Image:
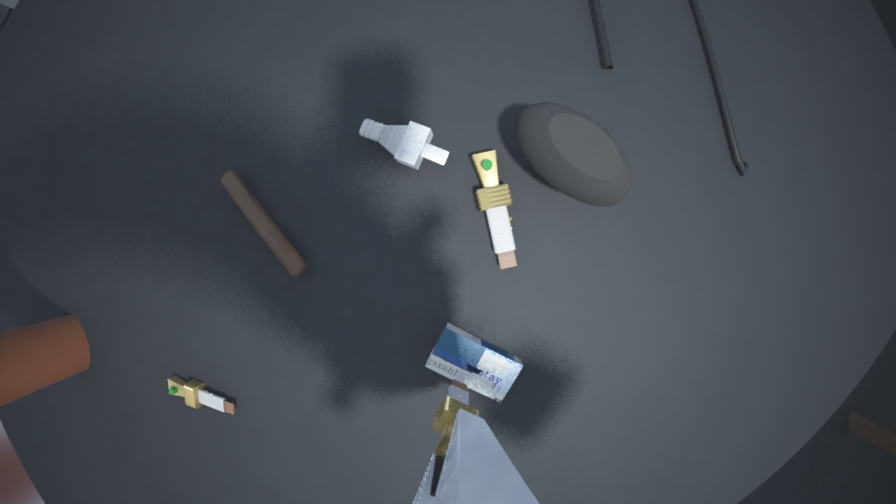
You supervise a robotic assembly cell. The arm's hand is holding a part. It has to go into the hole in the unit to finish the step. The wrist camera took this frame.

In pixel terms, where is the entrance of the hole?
(473, 369)
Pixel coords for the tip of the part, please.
(459, 383)
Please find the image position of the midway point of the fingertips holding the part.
(458, 435)
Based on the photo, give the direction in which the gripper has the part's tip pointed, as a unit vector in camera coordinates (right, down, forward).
[0.06, -0.13, 0.99]
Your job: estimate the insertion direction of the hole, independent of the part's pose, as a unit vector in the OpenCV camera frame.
[0.05, -0.07, 1.00]
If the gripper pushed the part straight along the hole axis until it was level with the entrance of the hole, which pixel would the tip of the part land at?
(459, 382)
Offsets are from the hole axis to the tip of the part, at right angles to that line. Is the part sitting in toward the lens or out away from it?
out
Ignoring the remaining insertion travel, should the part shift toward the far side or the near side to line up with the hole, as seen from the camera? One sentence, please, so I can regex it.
It should shift toward the near side.
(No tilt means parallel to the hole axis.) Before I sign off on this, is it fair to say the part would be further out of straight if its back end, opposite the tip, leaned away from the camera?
Yes
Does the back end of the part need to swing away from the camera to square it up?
No
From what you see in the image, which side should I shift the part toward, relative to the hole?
The right
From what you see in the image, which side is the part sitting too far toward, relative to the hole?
The left
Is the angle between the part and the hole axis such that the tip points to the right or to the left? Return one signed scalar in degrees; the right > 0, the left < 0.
0.7
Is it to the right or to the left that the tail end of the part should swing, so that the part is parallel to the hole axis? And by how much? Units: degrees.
right, 0.7°
